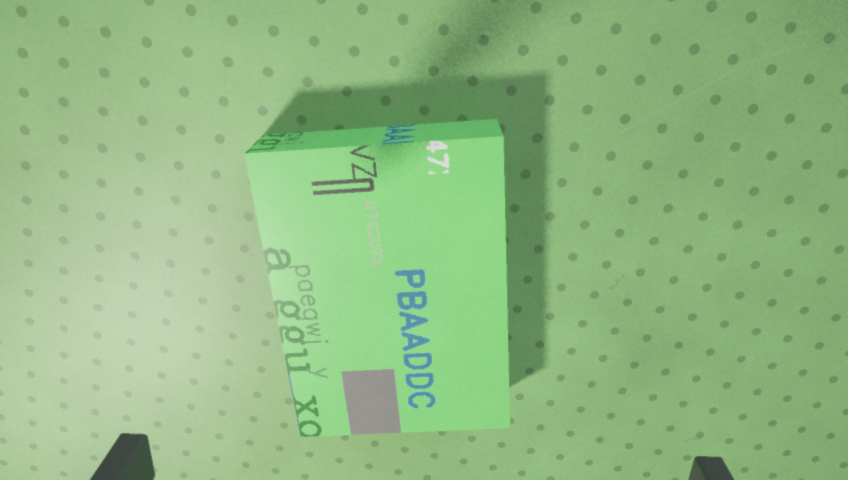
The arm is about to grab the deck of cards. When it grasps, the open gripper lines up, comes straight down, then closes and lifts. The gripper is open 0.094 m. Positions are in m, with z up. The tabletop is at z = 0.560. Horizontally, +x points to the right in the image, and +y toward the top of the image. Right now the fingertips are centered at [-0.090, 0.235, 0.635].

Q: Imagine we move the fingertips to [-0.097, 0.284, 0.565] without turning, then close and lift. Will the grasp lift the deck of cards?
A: No.

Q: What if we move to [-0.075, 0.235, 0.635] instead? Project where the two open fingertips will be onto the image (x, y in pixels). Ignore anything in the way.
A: [241, 456] and [778, 477]
